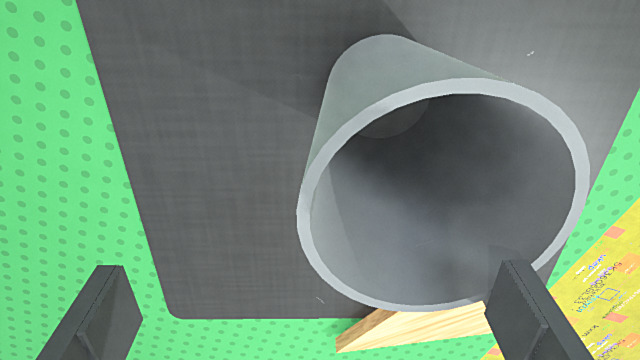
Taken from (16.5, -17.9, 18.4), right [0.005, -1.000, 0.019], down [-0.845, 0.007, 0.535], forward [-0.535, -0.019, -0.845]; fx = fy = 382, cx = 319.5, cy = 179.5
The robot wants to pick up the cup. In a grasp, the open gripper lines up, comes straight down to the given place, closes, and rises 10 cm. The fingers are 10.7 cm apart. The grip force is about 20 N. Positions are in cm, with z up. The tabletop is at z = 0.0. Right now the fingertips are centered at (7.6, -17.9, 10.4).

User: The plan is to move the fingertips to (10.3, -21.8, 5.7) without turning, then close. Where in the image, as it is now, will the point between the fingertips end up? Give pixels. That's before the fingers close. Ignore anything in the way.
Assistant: (418, 138)

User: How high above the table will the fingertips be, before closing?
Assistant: 5.7 cm

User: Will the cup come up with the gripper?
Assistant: Yes

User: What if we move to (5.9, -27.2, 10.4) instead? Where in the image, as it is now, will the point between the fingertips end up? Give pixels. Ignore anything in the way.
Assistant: (596, 321)

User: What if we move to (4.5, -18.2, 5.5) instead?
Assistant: (319, 251)

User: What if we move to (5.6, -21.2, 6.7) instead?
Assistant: (392, 251)

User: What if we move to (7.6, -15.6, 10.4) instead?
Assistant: (237, 291)

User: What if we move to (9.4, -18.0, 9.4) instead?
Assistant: (315, 220)

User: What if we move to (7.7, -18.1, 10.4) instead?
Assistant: (319, 286)

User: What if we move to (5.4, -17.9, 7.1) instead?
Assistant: (314, 262)

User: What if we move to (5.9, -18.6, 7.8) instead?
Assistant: (332, 266)
